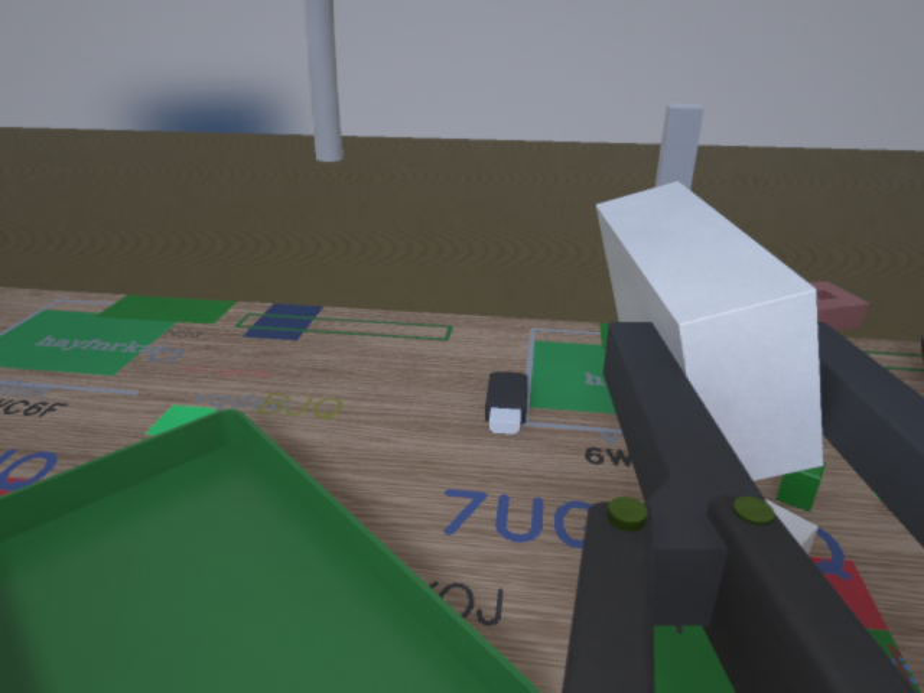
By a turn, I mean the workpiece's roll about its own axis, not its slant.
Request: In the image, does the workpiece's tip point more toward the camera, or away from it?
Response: Away

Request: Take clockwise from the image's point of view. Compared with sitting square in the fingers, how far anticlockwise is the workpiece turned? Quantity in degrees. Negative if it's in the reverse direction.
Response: 17

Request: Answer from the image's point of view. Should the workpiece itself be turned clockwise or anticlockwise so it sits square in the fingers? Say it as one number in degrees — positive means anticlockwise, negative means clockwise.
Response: -17

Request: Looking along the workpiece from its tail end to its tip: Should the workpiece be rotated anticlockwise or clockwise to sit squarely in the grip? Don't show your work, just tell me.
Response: Clockwise

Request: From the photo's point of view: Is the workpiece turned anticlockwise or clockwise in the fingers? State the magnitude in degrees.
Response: 17 degrees anticlockwise
